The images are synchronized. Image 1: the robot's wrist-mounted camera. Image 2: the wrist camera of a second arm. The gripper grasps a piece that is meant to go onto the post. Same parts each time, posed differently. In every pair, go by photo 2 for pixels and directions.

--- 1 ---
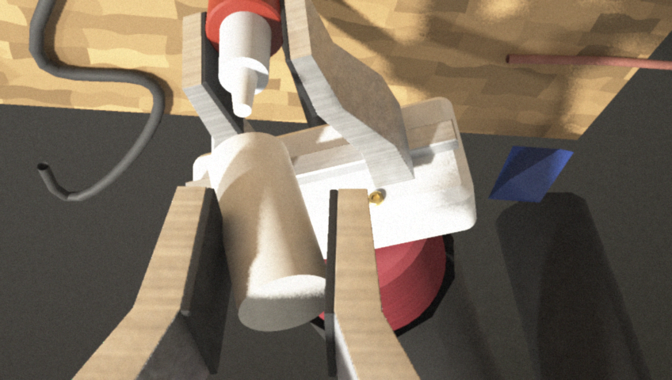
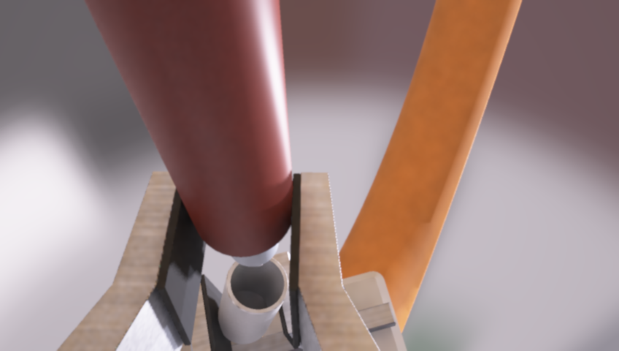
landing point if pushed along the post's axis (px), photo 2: [252, 264]

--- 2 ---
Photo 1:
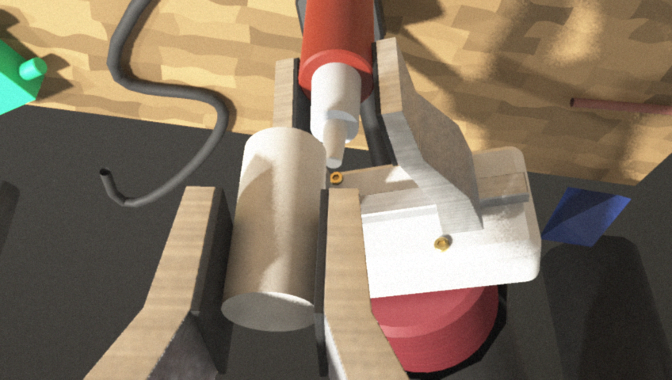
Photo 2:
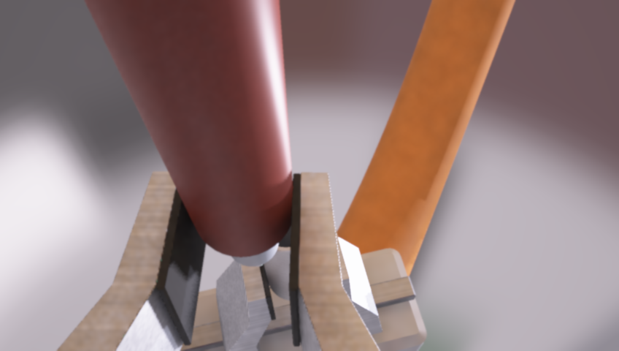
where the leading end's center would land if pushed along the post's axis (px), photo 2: [285, 211]

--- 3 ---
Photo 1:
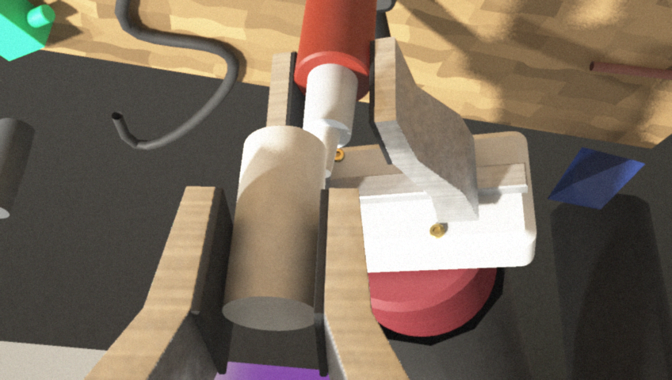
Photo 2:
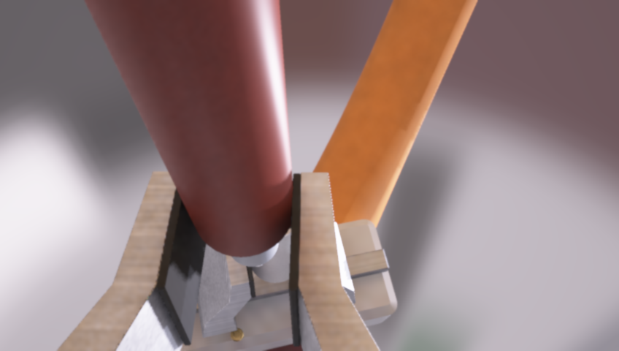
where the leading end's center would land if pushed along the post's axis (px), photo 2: [272, 201]
